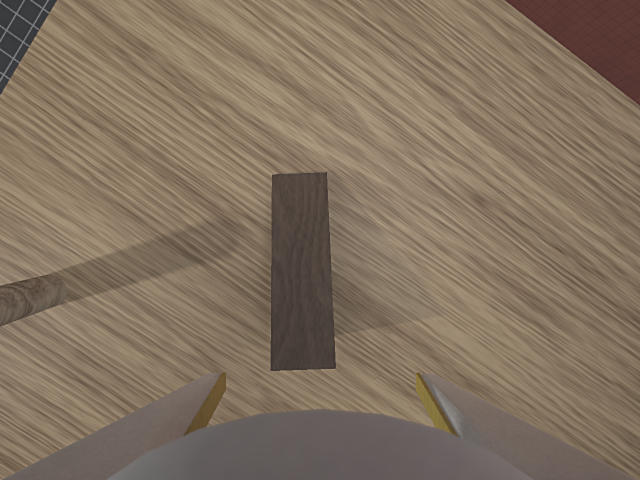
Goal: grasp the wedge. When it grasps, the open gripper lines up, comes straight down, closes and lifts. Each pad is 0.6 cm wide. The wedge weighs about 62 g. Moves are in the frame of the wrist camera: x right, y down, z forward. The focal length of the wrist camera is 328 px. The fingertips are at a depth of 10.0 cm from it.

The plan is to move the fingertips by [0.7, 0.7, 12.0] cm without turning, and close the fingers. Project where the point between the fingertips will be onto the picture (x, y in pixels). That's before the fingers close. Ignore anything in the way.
[330, 314]

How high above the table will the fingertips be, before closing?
0.7 cm

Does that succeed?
No

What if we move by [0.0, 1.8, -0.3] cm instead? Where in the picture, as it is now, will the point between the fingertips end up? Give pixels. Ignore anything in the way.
[320, 446]

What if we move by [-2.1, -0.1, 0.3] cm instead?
[253, 373]

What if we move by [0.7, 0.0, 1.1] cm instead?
[341, 367]

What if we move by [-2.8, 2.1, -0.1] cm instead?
[230, 450]

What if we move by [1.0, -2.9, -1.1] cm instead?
[359, 291]

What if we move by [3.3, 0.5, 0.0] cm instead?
[428, 397]
